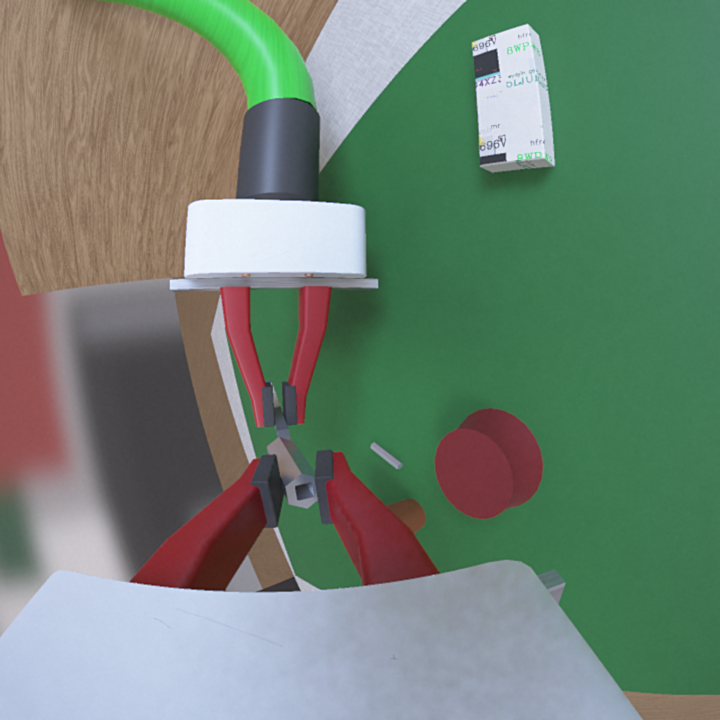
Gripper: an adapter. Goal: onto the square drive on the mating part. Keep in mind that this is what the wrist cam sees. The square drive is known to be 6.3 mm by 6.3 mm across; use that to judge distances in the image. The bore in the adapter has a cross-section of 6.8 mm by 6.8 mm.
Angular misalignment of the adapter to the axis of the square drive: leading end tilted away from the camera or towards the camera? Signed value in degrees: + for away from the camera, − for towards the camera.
1

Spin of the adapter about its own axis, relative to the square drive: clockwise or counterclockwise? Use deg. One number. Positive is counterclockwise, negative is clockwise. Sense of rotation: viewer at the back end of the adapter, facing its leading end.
-2

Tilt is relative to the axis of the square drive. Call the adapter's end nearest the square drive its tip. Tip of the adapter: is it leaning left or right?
Left.
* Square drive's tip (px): (283, 435)
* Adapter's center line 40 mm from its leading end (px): (302, 487)
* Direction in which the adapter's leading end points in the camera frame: [-0.40, -0.12, 0.91]
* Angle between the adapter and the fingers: 19°
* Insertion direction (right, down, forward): [-0.32, -0.16, 0.93]
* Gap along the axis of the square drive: 19.9 mm
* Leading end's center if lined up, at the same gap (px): (288, 449)
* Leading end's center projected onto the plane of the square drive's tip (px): (277, 436)
